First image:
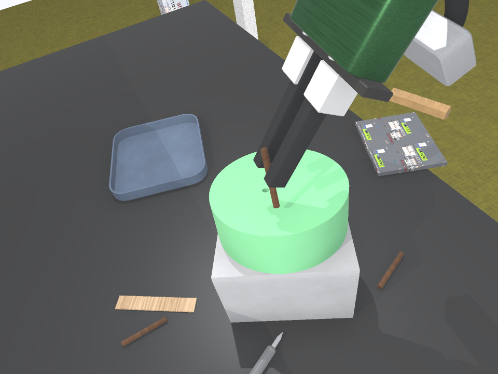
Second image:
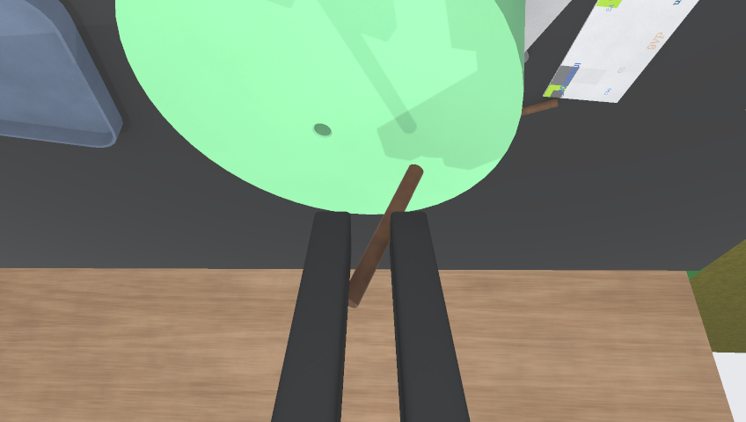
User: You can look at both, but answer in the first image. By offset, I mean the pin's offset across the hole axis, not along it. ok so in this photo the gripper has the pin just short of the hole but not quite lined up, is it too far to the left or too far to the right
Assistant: too far to the right
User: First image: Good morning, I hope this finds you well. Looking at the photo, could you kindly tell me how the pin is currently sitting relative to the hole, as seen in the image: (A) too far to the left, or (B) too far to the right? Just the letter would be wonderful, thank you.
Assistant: B
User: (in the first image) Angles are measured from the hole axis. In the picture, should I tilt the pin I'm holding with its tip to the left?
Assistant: Yes
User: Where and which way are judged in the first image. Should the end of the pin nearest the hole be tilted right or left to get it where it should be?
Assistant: left
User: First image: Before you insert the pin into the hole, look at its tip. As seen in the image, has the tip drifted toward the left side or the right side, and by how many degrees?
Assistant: The right side, 4 degrees
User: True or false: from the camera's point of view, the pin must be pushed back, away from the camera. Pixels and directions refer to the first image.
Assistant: True
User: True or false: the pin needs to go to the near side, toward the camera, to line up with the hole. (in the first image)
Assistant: False
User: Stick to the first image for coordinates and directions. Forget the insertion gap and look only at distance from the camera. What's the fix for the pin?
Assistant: Move it away from the camera.
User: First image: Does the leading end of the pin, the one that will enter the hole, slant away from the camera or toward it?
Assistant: toward
